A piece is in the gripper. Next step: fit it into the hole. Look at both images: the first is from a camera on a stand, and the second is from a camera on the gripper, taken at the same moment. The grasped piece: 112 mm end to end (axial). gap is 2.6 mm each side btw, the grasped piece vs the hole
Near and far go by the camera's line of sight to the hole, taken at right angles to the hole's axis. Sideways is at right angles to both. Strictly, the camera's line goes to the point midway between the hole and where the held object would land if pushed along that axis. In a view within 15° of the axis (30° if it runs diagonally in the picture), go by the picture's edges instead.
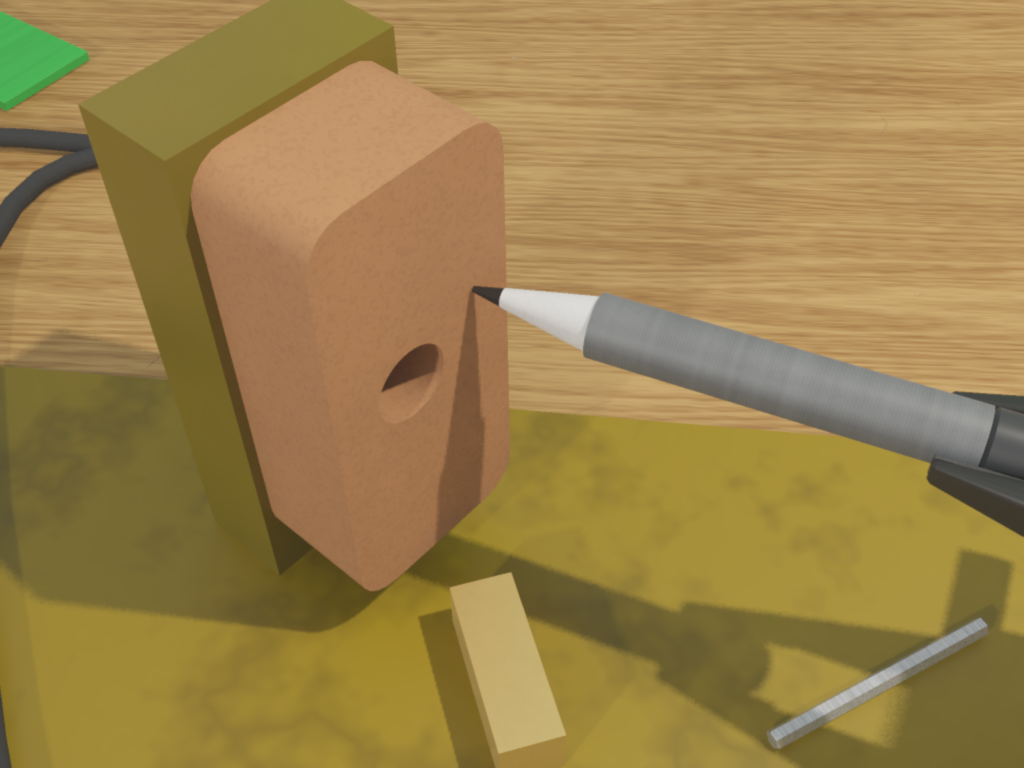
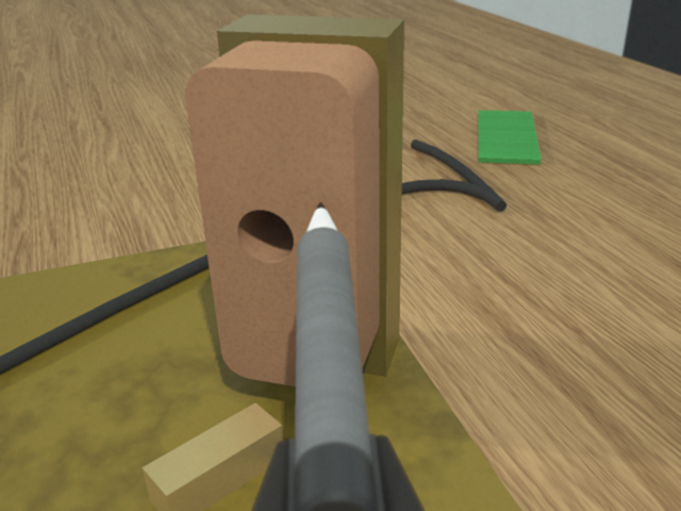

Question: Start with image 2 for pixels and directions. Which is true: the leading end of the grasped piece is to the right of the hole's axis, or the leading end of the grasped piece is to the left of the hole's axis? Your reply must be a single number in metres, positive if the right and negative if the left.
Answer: 0.0076
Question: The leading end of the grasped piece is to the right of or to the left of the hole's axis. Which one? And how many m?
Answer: 0.0076 m right
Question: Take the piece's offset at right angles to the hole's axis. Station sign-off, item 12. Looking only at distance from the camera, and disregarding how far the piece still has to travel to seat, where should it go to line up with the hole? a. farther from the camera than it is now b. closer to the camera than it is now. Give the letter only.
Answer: a
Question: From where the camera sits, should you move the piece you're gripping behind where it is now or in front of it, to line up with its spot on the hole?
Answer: Behind
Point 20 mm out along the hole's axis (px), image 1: (484, 433)
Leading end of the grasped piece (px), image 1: (473, 288)
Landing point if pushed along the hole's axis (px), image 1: (472, 288)
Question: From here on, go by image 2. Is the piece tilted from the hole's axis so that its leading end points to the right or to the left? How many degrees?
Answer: 16° left
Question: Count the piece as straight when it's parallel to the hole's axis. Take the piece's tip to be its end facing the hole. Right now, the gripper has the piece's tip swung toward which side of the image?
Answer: Left
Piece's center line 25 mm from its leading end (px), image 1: (589, 323)
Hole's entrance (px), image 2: (265, 236)
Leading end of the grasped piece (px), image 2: (320, 204)
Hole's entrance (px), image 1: (411, 383)
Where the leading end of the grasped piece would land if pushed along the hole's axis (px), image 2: (321, 203)
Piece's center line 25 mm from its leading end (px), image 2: (322, 246)
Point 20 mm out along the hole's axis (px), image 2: (240, 269)
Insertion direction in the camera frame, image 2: [0.27, -0.49, 0.83]
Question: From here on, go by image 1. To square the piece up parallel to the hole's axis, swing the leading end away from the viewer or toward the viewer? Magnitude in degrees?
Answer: 11° away
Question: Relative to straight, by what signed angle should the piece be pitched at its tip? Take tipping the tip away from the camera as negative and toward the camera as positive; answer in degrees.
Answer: -11°
